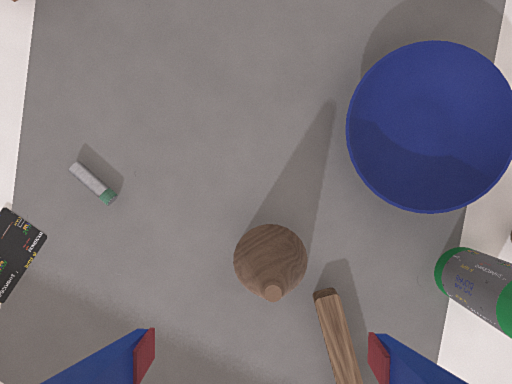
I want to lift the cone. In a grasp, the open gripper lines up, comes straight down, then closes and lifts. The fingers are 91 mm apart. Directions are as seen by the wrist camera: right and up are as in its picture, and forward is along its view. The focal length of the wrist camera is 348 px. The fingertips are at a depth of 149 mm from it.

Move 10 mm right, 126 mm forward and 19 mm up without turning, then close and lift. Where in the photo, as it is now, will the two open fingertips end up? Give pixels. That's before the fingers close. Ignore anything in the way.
(213, 250) and (329, 252)

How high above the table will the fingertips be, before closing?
74 mm

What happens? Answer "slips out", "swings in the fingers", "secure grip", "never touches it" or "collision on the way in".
never touches it
